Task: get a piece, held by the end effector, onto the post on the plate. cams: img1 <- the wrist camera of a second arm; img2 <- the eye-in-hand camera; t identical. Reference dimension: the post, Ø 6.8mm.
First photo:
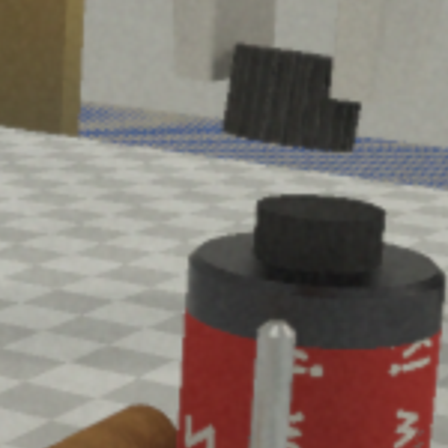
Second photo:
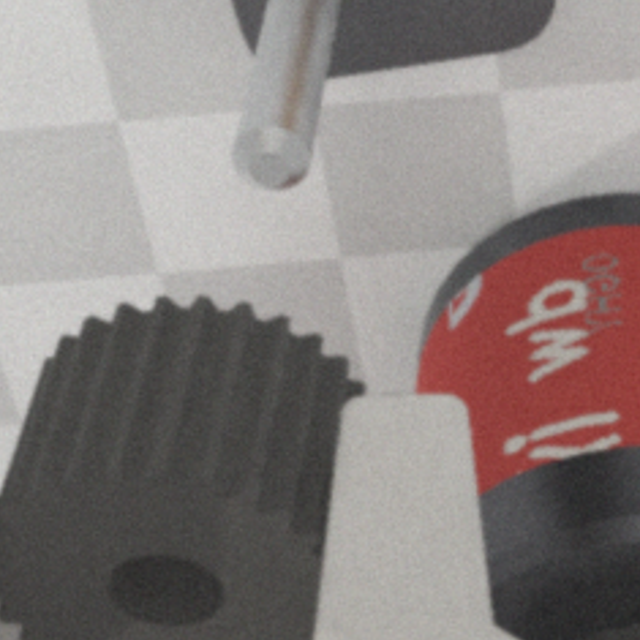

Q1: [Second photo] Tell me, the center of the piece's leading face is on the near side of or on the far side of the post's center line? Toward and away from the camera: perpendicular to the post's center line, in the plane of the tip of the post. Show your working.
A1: The second photo: leading end at (208, 412), post at (269, 169)
The first photo: leading end at (287, 141), post at (277, 323)
Let g be the gap along the axis, d the offset away from the second photo's camera, and s the offset to the right in the second photo
s ≈ -0.6 mm
In the second photo it looks 17.7 mm out along the axis: 0.57 g + 0.82 d = 17.7
In the first photo it looks 32.0 mm out along the axis: 0.96 g + 0.19 d + 0.18 s = 32.0
Solving: g = 33.8 mm, d = -1.9 mm
=> near side

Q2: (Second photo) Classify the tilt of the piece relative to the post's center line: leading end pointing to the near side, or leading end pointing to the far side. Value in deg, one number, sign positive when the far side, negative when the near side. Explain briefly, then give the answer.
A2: Leading end at (208, 412)
10 mm back along its center line: (182, 524)
If it were straight, that would be at (186, 512)
The difference has a component of 12.9 px to the far side
At about 10.87 px/mm, that's 12.9 / 10.87 = 1.2 mm
Its back end leans asin(1.2 / 10) = 7° that way, so its leading end points to the near side
=> -7
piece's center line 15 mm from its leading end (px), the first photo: (301, 55)
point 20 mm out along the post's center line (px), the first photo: (285, 215)
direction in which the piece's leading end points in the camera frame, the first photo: [-0.14, 0.97, 0.17]
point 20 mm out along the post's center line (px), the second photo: (238, 312)
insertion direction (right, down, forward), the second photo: [-0.09, -0.56, 0.82]
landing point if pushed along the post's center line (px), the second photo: (265, 152)
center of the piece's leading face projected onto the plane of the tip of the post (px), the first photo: (273, 325)
